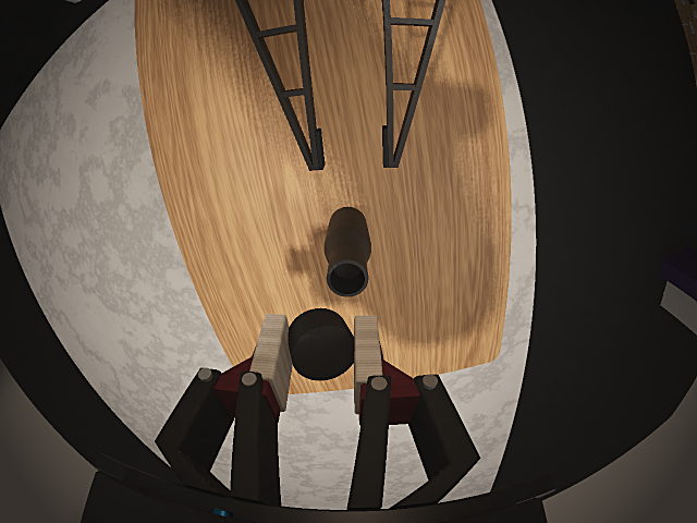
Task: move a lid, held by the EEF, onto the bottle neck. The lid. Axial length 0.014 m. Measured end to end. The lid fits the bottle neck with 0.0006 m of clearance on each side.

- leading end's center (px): (317,335)
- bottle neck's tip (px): (347,279)
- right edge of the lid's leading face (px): (346,333)
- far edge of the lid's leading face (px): (317,359)
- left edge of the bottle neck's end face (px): (327,277)
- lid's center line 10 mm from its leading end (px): (323,349)
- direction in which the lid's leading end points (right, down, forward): [-0.30, -0.29, 0.91]
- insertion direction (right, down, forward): [0.00, -0.39, 0.92]
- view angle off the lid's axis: 34°
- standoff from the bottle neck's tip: 32.3 mm
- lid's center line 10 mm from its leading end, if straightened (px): (315,351)
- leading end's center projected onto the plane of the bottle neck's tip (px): (323,294)
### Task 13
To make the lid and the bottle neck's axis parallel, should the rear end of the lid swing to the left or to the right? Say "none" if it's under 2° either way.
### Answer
left
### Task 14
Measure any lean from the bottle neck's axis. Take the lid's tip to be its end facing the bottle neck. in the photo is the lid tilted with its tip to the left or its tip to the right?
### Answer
left
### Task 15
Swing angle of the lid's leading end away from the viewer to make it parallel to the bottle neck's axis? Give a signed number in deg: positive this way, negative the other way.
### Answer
-7
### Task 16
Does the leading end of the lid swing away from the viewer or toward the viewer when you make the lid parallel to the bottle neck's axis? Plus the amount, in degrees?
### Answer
toward, 7°
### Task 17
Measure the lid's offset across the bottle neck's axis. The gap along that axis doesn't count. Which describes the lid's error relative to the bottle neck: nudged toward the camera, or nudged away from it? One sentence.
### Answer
It's nudged away from the camera.
